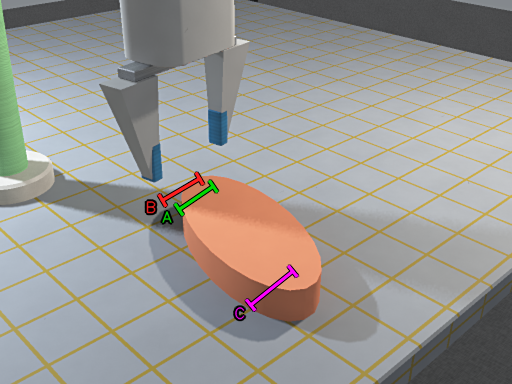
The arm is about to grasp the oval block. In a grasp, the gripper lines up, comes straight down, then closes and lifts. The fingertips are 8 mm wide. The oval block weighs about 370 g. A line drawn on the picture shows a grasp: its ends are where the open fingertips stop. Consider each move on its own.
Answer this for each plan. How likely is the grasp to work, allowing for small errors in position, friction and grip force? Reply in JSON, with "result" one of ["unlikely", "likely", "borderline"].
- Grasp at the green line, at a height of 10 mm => {"result": "unlikely"}
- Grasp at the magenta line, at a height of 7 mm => {"result": "unlikely"}
